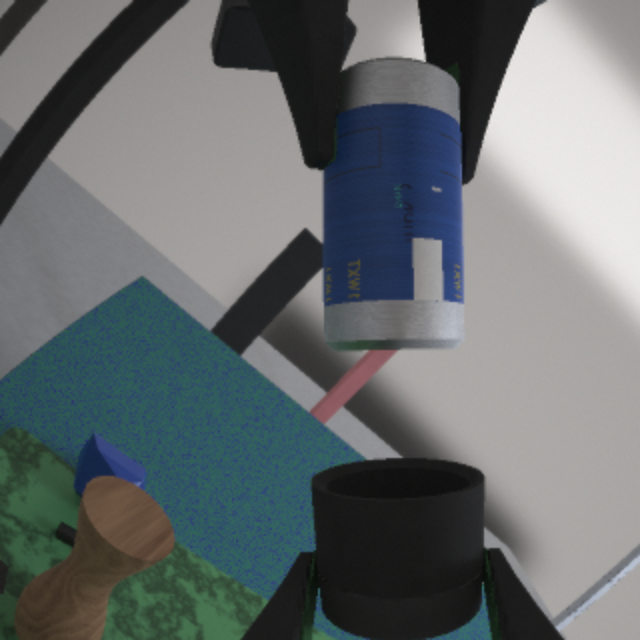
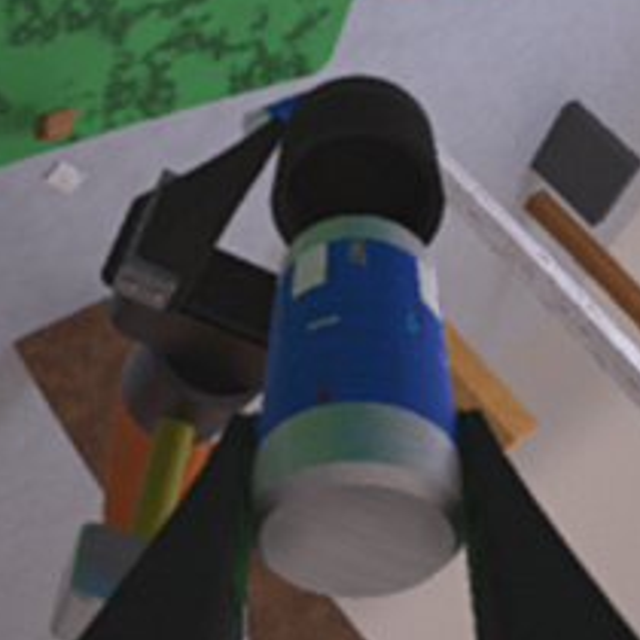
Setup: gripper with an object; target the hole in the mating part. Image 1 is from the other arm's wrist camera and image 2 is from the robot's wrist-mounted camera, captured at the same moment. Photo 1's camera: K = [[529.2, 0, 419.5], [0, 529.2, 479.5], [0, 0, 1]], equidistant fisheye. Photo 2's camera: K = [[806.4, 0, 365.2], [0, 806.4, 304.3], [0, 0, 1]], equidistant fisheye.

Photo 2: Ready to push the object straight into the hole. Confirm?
Yes. It's lined up and straight, so guide it straight in.
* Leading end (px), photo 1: (394, 349)
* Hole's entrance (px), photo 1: (397, 475)
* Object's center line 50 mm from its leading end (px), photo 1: (392, 135)
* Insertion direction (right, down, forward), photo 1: [0.02, 0.97, 0.25]
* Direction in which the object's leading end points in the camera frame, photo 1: [0.02, 0.97, 0.25]
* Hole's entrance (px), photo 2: (357, 205)
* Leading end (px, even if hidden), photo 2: (357, 277)
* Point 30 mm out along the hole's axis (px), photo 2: (357, 282)
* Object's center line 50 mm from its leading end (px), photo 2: (357, 471)
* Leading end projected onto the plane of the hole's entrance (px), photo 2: (357, 205)
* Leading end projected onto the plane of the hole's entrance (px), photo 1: (397, 475)
